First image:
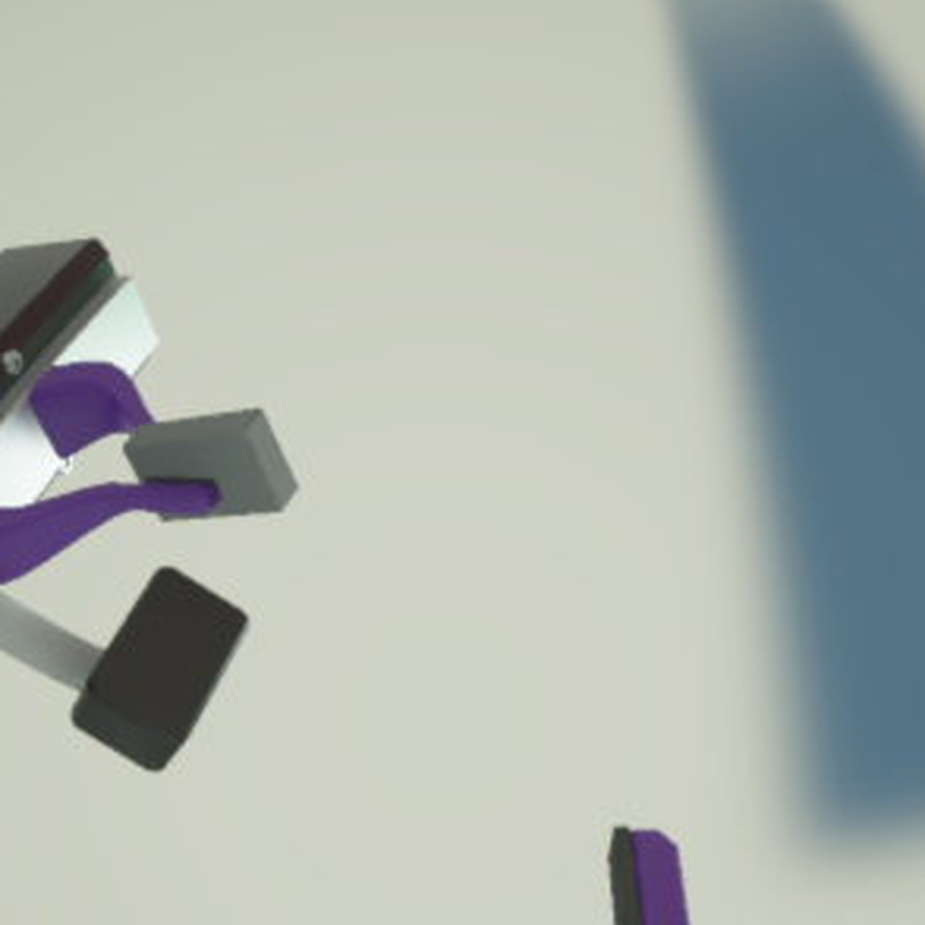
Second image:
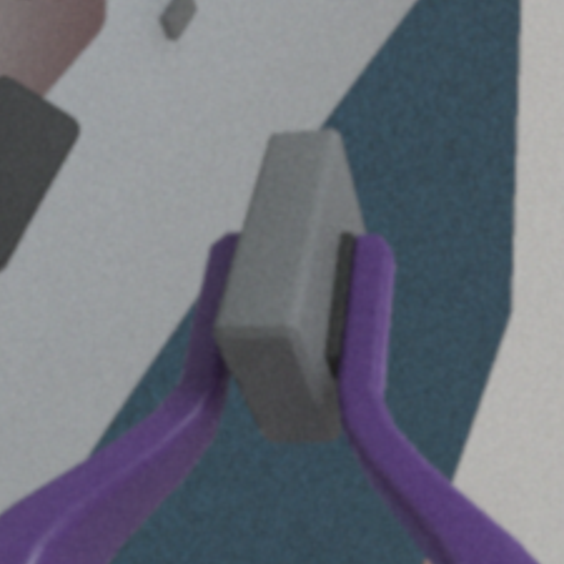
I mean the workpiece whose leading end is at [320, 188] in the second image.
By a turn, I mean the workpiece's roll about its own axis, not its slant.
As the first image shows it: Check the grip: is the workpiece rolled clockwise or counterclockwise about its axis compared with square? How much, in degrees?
5° clockwise

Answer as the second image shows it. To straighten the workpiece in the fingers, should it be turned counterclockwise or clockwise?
Clockwise

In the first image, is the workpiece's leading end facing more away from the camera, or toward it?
Toward

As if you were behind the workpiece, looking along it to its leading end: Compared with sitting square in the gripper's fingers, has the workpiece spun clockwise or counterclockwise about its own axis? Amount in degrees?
5° counterclockwise
